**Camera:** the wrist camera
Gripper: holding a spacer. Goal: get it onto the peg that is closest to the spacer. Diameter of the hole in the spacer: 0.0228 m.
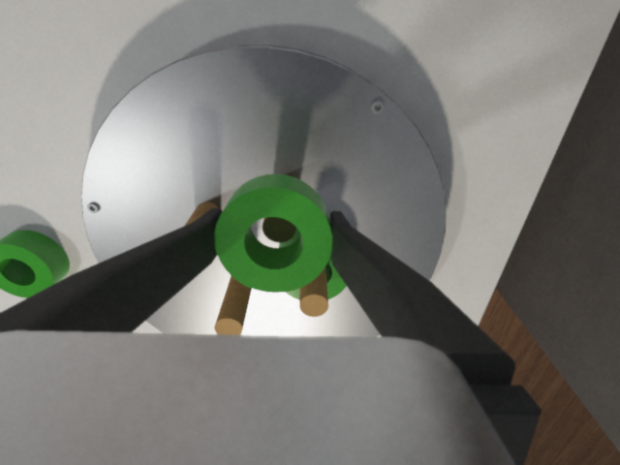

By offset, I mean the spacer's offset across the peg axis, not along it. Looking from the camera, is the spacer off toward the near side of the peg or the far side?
Near side
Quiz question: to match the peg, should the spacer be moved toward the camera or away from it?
Away from it
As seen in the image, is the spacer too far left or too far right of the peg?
Too far left
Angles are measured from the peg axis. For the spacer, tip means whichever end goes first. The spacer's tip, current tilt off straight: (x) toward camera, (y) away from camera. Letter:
y
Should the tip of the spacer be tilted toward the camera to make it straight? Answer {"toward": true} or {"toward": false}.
{"toward": true}
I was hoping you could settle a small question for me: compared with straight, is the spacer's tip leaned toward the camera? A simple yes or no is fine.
No
